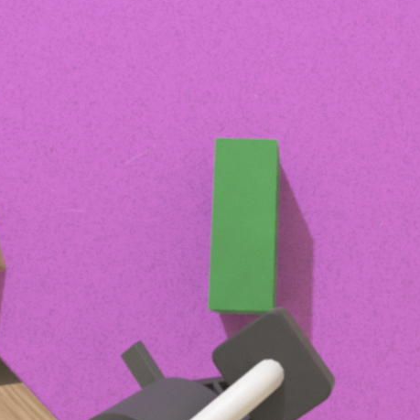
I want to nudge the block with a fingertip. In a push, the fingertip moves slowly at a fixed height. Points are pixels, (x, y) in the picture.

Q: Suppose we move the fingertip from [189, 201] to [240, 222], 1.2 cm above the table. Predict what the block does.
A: It slides, and turns clockwise by about 15° (seen from above).
